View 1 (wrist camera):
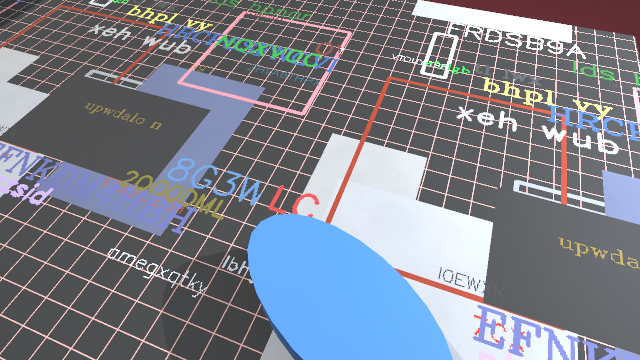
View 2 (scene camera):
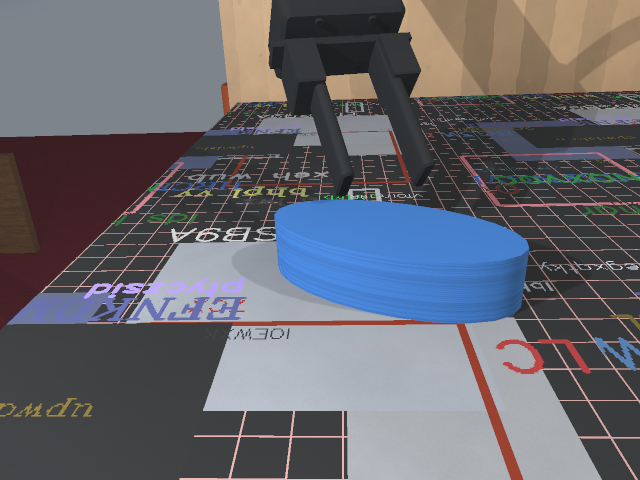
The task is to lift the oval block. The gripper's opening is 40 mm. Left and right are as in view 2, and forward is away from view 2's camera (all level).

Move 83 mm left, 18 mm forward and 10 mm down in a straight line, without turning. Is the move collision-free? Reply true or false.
true
